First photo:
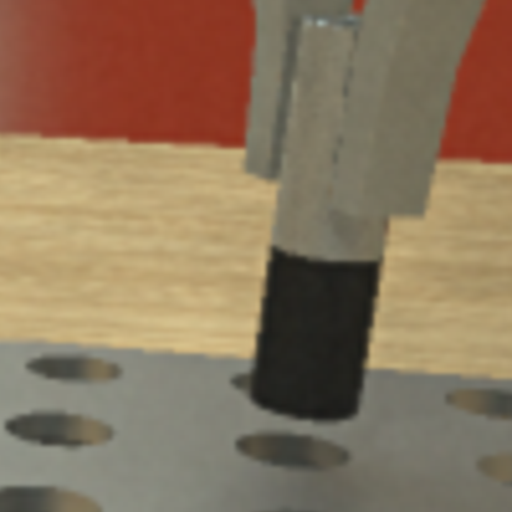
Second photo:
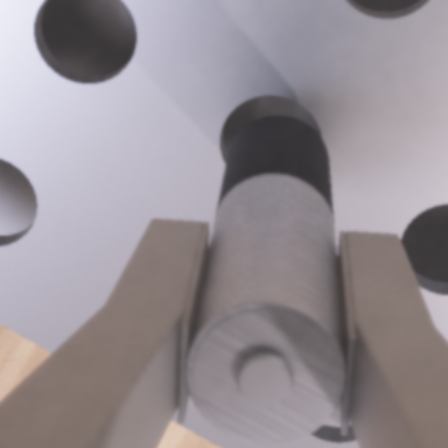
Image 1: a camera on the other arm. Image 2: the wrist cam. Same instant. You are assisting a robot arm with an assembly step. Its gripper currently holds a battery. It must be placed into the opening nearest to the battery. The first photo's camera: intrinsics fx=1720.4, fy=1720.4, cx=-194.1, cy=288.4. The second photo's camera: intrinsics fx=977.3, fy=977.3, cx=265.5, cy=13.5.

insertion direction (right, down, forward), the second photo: [0.07, -0.25, 0.96]

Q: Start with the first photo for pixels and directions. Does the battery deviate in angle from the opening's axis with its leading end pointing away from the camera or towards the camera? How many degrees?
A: 0°
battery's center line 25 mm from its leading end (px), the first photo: (324, 263)
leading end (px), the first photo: (303, 405)
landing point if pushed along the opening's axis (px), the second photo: (280, 144)
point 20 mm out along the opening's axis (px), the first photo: (303, 338)
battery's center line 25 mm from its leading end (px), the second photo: (274, 223)
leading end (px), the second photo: (278, 163)

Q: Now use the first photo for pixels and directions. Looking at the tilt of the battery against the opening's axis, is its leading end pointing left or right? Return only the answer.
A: left

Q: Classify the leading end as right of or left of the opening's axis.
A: right

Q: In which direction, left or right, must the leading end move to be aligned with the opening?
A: left
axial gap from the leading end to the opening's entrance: 9 mm
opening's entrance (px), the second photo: (270, 144)
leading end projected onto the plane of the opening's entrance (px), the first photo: (298, 453)

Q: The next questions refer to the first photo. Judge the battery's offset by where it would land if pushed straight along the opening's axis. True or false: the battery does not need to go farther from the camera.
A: False

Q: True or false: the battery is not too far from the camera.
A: True
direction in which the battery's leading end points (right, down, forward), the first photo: [-0.07, 0.96, 0.26]
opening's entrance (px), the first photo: (292, 450)
